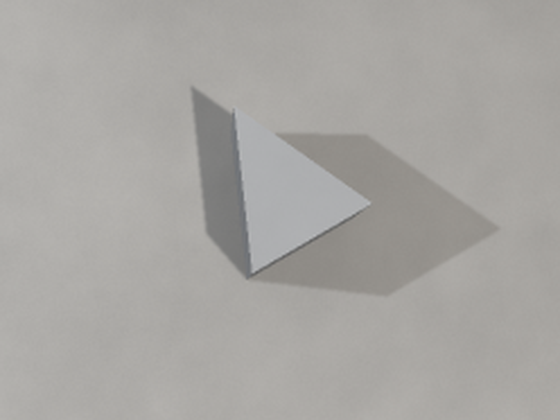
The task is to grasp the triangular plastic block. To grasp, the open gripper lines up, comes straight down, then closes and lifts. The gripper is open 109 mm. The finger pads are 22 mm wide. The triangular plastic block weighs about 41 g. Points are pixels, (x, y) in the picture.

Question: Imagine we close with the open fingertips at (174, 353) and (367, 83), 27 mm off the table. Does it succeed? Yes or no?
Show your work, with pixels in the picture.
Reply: Way in: clear.
The fingers overlap it by 16 mm from their tips.
Width at the pads: 39 mm
Once gripped, the pads press on it head-on.
Weight: about 41 g
Center of mass: (281, 202), 5 mm horizontally from the middle of where it's gripped
The pads can hold that.
Answer: Yes
